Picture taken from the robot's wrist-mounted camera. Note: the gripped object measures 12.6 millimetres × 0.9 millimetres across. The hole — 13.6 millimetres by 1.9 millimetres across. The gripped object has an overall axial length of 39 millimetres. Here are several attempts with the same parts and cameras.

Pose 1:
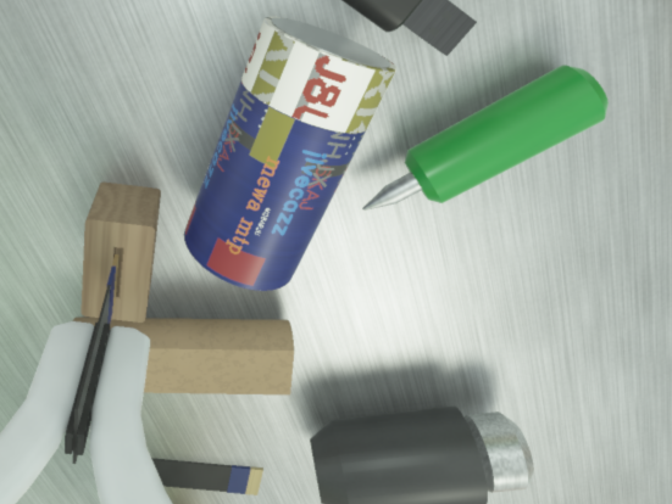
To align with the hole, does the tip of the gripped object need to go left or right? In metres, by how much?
0.000 m
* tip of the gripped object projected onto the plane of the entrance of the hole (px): (116, 273)
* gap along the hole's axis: 0.002 m

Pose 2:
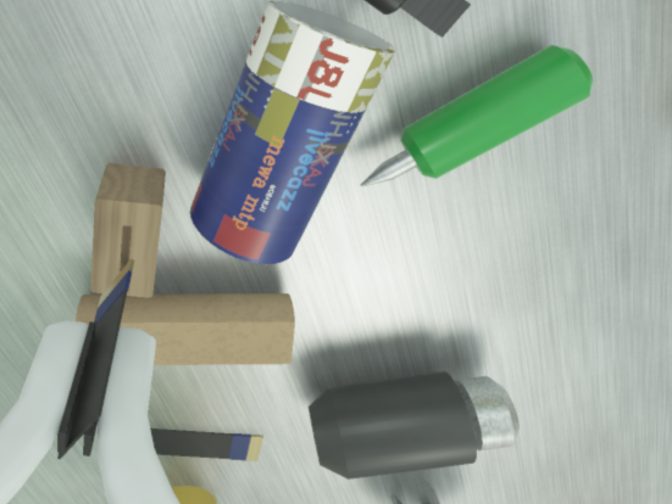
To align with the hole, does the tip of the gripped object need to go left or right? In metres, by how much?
0.001 m right
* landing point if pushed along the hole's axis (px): (121, 257)
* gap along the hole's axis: 0.007 m

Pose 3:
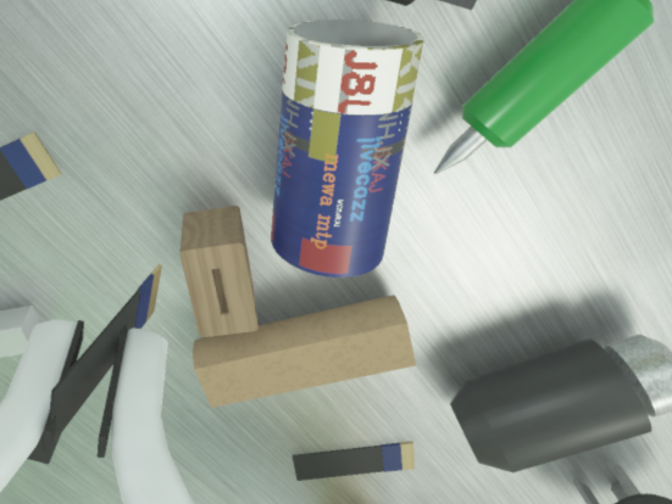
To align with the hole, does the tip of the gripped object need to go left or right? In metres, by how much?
0.015 m right
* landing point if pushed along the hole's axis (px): (159, 263)
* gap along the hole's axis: 0.009 m

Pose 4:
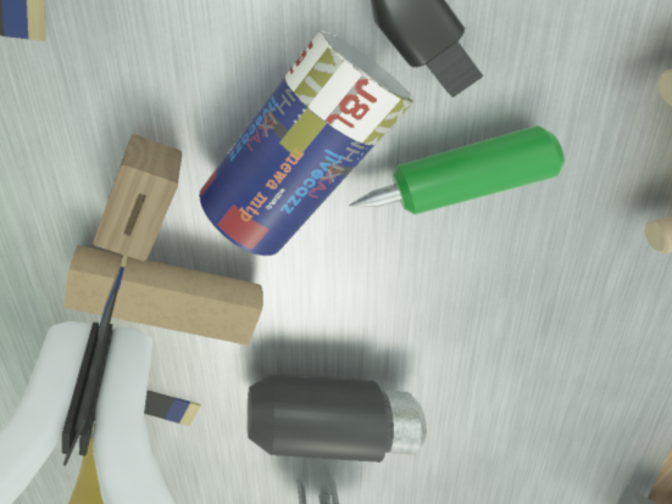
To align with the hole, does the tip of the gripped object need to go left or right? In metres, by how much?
0.000 m
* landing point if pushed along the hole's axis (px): (132, 215)
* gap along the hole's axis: 0.023 m

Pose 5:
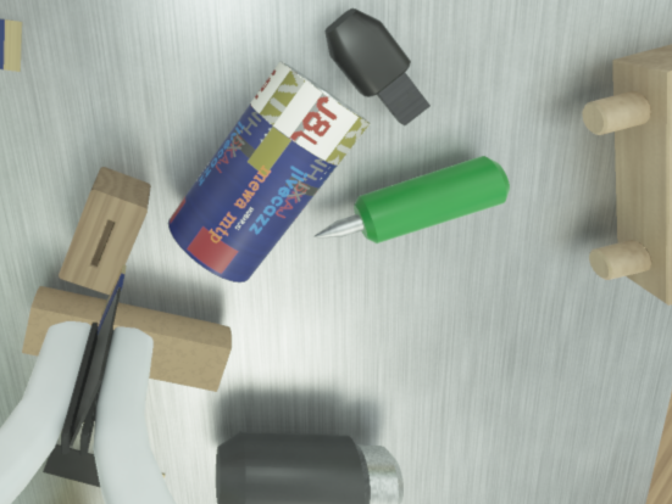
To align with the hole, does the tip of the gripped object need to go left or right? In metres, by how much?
0.005 m left
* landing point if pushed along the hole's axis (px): (122, 249)
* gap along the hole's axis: 0.018 m

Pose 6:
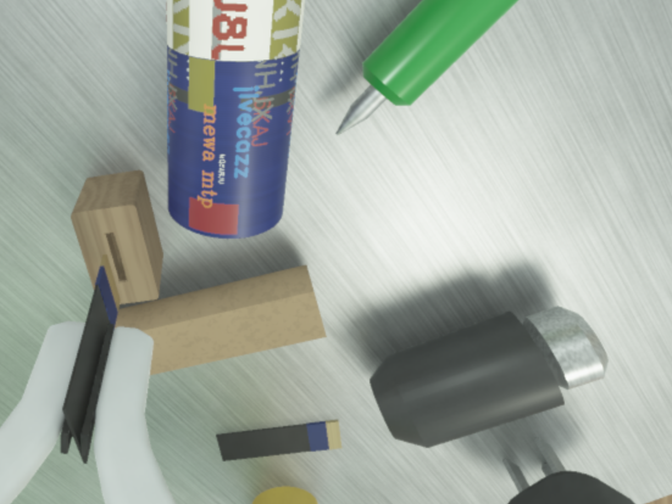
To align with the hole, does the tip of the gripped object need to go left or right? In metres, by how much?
0.000 m
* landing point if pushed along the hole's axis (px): (116, 259)
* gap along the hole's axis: 0.007 m

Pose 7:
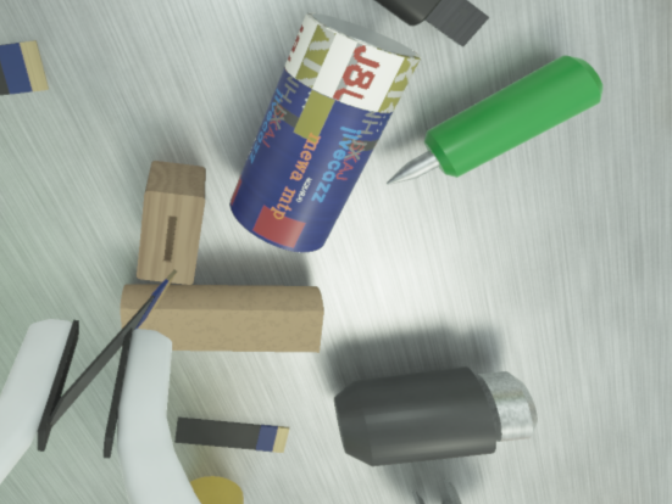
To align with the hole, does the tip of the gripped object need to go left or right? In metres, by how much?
0.000 m
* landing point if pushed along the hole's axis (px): (170, 238)
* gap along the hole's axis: 0.020 m

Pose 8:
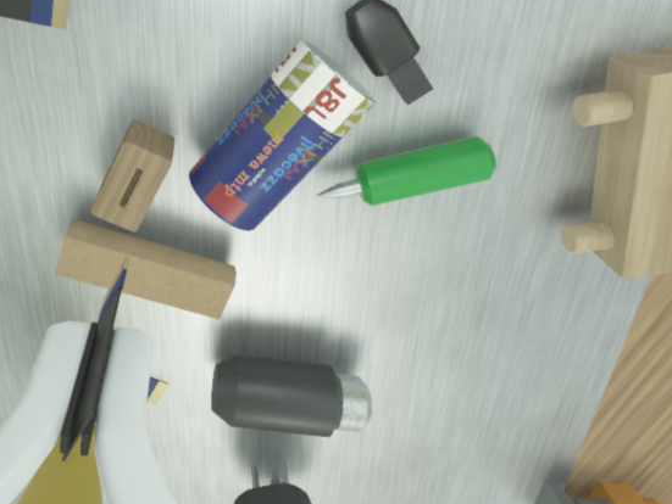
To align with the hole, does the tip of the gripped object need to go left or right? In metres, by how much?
0.002 m left
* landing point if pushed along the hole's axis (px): (139, 187)
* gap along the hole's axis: 0.042 m
